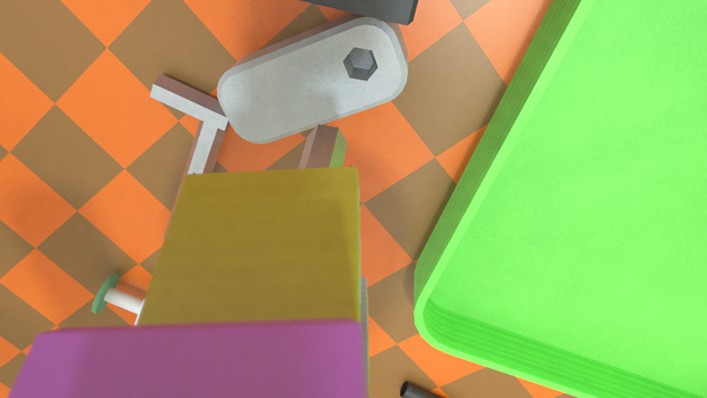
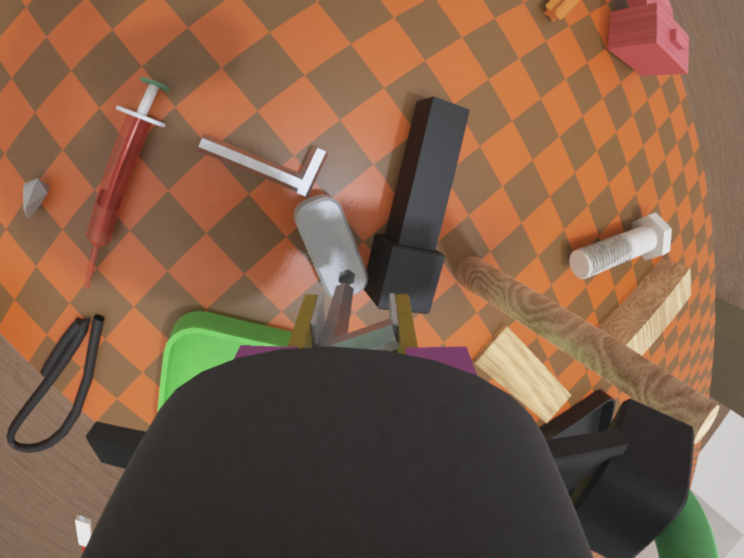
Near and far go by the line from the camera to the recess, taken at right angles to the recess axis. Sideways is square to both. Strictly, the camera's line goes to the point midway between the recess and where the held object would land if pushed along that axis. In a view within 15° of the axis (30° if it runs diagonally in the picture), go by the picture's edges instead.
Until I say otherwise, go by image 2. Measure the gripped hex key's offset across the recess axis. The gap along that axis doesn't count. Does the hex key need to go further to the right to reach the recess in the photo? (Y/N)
Y
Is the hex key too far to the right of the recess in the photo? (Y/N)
N
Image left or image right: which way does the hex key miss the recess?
Image left
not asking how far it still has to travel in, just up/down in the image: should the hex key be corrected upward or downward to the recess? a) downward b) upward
a
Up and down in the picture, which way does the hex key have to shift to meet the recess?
Down
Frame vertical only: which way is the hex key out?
Toward the top
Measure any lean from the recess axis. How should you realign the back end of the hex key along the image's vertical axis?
Tilt it down
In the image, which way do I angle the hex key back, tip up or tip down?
Tip up
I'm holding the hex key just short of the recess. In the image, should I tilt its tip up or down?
Up
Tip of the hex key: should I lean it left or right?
Left.
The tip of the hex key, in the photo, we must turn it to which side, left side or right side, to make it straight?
left
